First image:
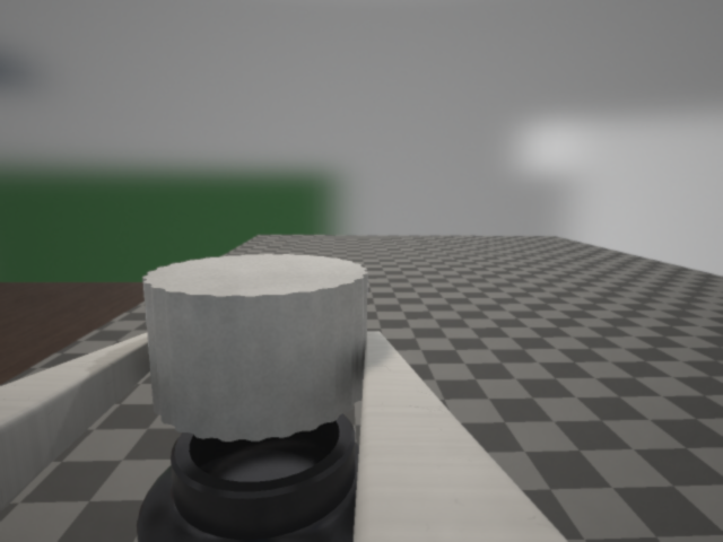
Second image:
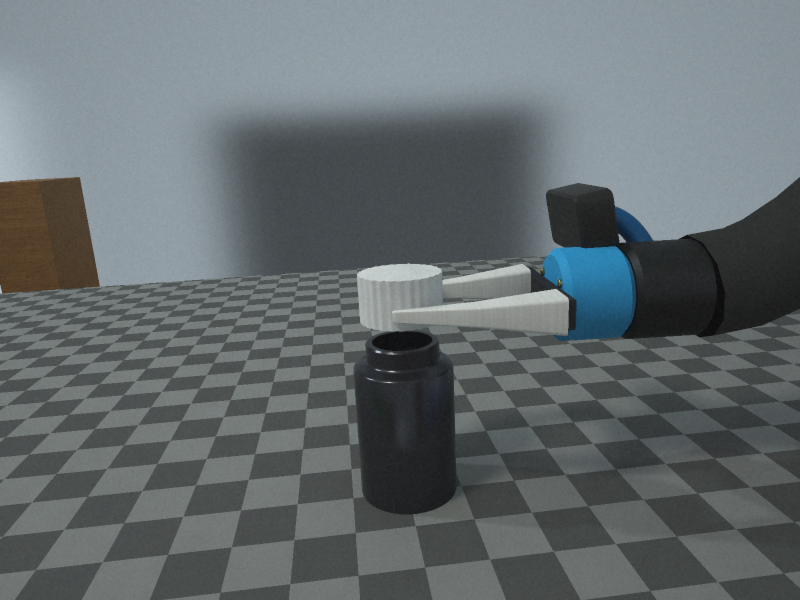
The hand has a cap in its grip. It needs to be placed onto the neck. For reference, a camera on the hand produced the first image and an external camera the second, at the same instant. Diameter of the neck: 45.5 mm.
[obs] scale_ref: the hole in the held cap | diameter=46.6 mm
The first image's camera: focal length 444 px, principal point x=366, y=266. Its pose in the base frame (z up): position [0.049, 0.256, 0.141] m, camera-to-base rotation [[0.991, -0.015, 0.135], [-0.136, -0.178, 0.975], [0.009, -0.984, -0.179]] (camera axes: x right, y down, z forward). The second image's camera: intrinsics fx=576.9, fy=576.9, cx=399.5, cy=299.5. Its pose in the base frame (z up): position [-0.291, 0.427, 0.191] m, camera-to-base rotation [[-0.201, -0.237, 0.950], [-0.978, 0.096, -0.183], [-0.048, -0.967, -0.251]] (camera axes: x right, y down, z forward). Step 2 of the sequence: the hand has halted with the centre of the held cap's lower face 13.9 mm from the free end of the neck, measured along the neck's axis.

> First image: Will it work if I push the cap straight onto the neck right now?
Yes. It's lined up and straight, so push it straight on.

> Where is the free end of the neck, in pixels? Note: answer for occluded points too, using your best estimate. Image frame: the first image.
x=266, y=434

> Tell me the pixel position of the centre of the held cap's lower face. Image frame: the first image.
x=264, y=384

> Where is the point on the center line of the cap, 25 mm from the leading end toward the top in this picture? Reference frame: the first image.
x=261, y=286

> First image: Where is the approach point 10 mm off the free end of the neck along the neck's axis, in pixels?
x=265, y=397

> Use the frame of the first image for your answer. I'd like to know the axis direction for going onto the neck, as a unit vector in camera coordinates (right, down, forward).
[-0.01, 0.98, 0.18]

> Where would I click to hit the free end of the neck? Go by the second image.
x=402, y=340

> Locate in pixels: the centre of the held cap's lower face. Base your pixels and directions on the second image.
x=401, y=318

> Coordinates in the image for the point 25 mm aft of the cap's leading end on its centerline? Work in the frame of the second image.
x=399, y=278

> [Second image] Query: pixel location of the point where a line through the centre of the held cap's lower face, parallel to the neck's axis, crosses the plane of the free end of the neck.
x=402, y=340

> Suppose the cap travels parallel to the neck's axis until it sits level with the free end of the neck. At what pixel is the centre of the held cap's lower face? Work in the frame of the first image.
x=266, y=435
